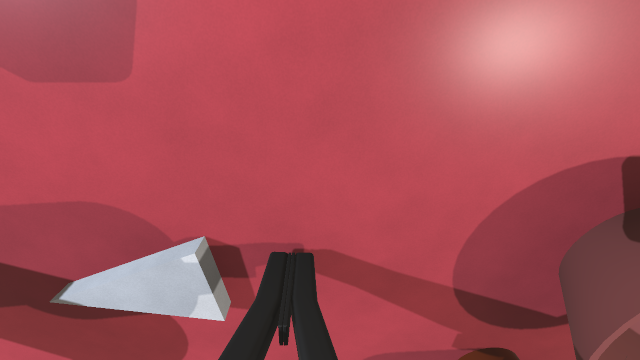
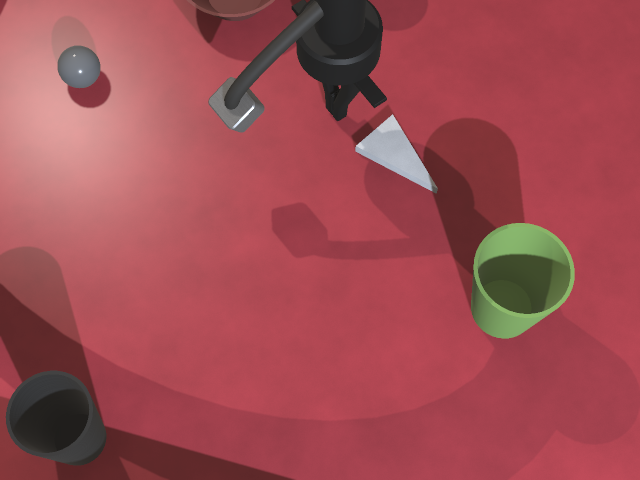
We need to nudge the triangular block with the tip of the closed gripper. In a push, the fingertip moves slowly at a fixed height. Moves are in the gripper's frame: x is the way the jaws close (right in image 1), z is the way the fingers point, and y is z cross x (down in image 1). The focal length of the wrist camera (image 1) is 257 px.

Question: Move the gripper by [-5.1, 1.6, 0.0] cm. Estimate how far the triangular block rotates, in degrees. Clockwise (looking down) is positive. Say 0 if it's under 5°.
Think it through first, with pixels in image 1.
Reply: The push goes from [292, 261] to [196, 280].
In image 1, it goes mostly left.
The center of mass is at [162, 284].
The push's line passes through the center of mass.
Pushing left, through the center of mass, slides it with almost no turn.
Answer: 0
